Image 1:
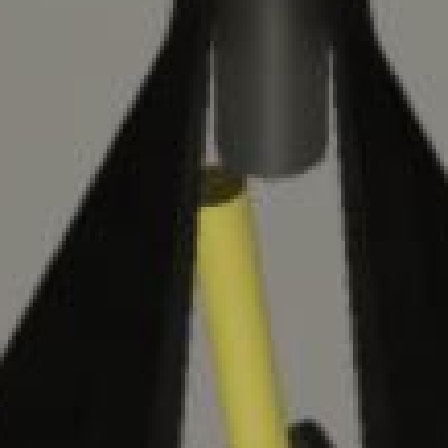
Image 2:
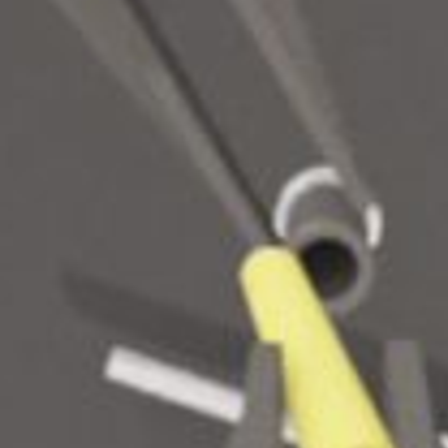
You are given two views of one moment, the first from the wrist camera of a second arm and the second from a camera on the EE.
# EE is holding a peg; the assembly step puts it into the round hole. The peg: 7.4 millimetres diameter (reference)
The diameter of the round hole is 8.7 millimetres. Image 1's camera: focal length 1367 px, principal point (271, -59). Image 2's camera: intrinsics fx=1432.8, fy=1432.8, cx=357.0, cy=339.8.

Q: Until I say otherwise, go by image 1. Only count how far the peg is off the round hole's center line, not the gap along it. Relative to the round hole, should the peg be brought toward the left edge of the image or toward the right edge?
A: It should be brought toward the right edge.

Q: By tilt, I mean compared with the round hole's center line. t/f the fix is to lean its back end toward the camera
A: true

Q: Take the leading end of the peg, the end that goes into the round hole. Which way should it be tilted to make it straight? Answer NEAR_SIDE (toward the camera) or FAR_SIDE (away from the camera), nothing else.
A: FAR_SIDE

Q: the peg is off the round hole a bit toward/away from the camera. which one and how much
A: toward, 3 mm

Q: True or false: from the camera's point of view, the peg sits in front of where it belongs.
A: True

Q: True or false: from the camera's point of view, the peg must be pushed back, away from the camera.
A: True

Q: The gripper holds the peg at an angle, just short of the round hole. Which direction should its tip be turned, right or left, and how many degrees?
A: Right, 7 degrees
